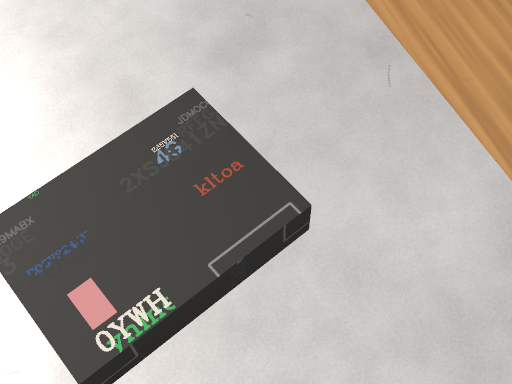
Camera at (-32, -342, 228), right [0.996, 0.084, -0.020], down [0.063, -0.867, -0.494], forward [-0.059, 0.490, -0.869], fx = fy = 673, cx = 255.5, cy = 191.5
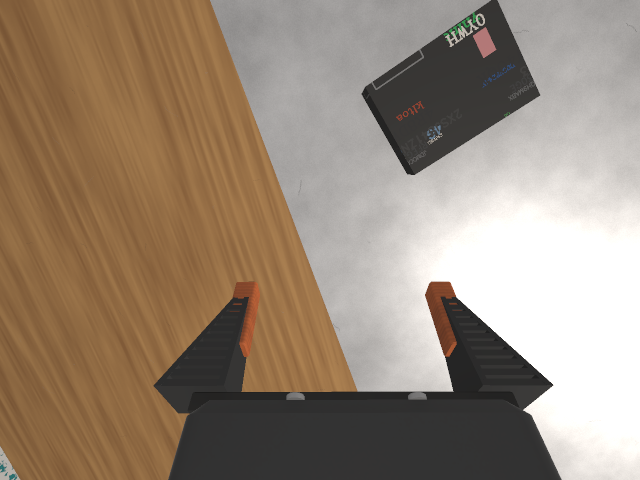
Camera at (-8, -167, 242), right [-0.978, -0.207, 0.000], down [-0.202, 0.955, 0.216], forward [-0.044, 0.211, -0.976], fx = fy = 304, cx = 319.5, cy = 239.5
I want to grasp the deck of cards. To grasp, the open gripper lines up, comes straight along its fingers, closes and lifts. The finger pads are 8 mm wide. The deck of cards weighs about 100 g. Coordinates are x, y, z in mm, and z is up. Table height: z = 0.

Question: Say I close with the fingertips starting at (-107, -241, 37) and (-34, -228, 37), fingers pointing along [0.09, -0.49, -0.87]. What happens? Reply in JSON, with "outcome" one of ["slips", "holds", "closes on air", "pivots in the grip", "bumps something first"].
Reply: {"outcome": "closes on air"}
